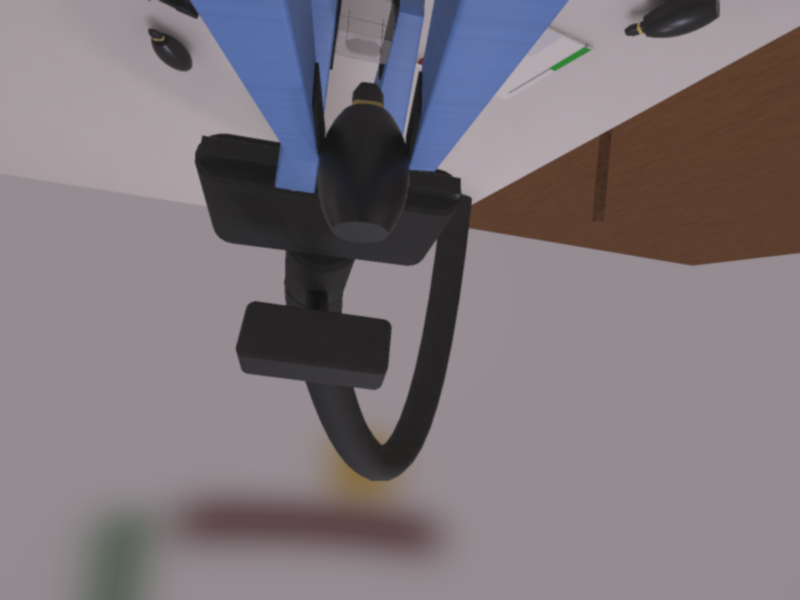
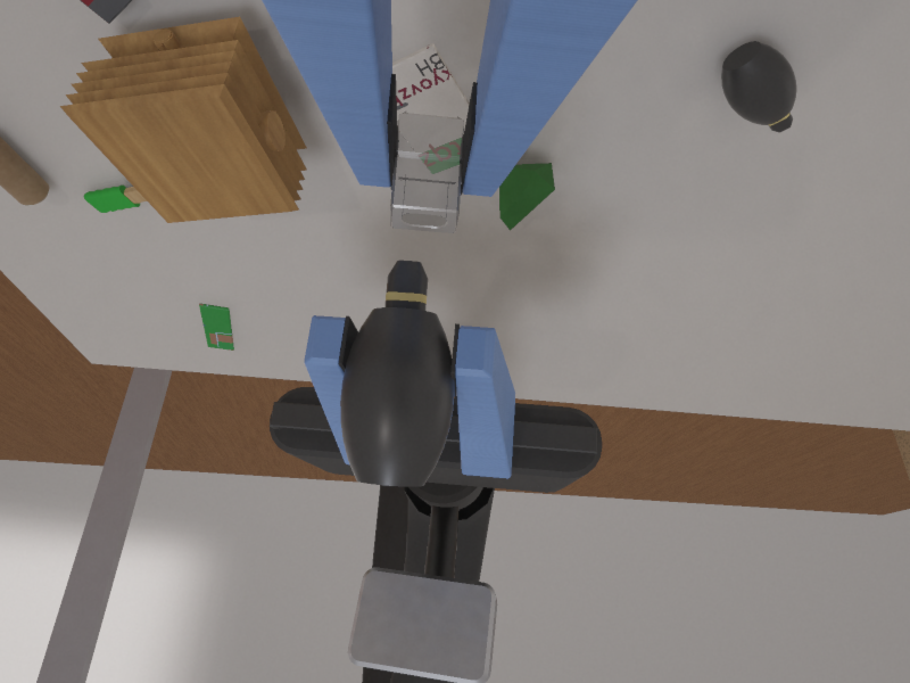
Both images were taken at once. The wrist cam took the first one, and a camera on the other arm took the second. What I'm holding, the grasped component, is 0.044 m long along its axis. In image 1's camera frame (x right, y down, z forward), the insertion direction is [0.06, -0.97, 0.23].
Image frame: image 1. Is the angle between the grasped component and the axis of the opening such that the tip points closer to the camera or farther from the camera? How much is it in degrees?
Farther, 9°
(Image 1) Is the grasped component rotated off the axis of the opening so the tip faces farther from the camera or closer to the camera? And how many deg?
Farther, 9°
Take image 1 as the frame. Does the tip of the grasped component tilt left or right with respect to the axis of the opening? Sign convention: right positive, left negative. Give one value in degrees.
-1
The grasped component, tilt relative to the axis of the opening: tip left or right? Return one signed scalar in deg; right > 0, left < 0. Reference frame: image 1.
-1
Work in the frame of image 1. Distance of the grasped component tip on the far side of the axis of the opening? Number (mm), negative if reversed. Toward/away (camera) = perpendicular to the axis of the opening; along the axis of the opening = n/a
1.3
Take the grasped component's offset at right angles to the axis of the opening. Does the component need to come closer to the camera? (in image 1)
Yes.
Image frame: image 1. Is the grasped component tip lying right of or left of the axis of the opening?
Right
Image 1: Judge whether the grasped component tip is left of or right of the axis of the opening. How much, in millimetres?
Right, 2.3 mm
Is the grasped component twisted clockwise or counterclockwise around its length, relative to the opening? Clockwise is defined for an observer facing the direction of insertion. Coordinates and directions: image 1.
Counterclockwise
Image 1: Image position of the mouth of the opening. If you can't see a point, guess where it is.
(363, 48)
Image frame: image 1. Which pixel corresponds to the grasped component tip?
(368, 86)
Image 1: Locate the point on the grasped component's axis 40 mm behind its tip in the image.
(361, 216)
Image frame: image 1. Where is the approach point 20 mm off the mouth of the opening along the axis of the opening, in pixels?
(357, 114)
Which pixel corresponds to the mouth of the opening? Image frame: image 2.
(424, 220)
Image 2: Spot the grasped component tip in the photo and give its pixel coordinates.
(409, 262)
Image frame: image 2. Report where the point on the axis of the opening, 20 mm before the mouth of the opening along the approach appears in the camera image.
(417, 309)
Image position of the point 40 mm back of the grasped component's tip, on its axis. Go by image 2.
(392, 460)
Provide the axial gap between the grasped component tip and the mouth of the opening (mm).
10.3 mm
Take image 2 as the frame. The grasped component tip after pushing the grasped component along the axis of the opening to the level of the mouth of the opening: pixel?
(412, 217)
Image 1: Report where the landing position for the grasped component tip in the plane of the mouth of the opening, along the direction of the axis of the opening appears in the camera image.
(371, 52)
